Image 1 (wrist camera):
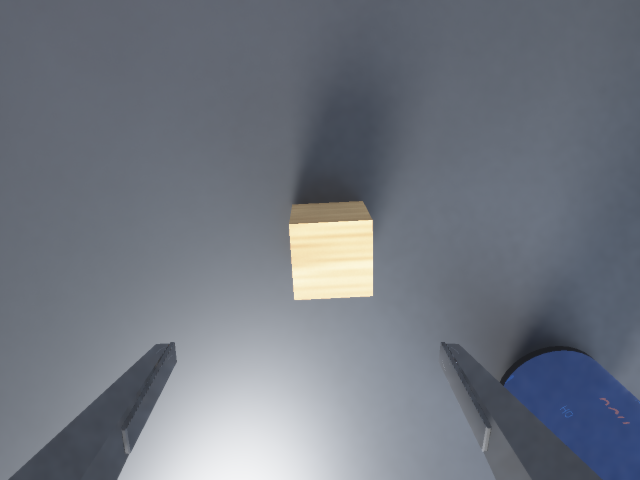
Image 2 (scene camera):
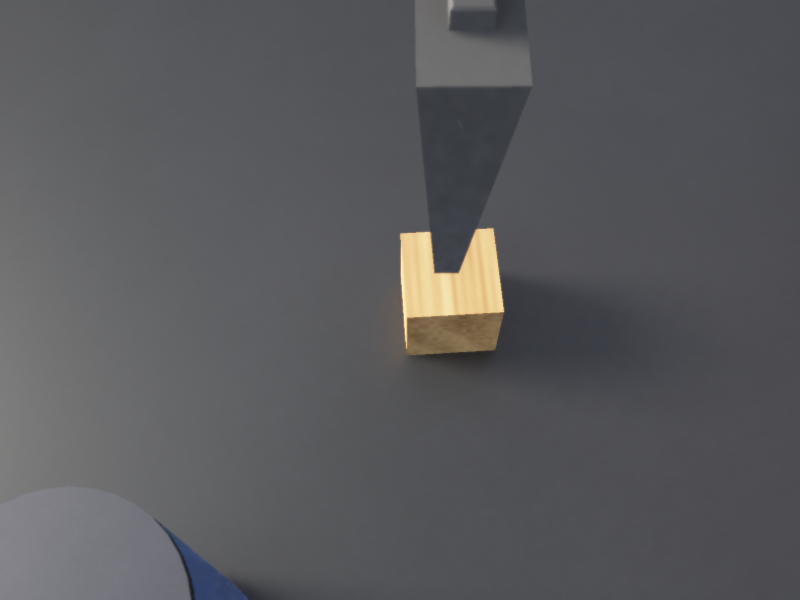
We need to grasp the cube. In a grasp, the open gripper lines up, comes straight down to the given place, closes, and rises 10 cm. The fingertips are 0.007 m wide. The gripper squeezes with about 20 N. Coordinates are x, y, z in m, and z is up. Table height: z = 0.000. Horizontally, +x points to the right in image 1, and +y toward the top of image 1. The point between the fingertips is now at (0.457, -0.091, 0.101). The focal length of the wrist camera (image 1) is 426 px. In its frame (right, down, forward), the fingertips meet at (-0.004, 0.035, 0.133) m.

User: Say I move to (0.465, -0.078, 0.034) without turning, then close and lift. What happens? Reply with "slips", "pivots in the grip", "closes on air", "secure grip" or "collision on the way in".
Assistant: secure grip

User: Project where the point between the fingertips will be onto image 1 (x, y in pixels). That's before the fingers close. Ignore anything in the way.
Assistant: (326, 242)
